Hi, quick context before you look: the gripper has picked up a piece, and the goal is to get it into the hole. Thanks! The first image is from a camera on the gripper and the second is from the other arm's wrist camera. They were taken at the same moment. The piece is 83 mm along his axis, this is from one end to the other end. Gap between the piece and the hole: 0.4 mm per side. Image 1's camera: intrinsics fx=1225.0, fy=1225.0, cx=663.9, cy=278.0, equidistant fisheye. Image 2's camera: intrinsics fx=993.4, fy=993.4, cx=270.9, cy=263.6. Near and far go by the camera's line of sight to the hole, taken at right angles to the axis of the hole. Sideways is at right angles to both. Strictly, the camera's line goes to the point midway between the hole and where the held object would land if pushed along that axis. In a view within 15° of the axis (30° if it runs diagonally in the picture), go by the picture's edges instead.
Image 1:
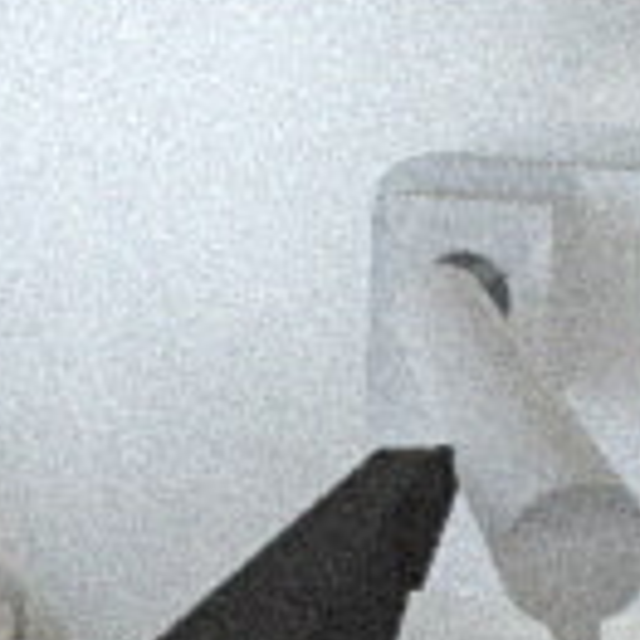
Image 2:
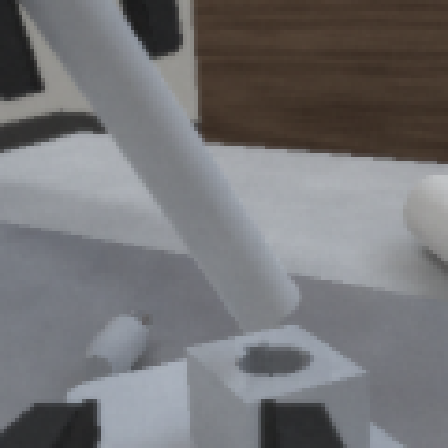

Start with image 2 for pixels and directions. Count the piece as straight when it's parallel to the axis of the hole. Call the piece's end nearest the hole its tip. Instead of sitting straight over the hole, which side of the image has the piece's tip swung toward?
Right
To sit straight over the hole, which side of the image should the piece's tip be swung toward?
Left
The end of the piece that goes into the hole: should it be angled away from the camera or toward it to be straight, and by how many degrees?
Toward the camera, 7.8°
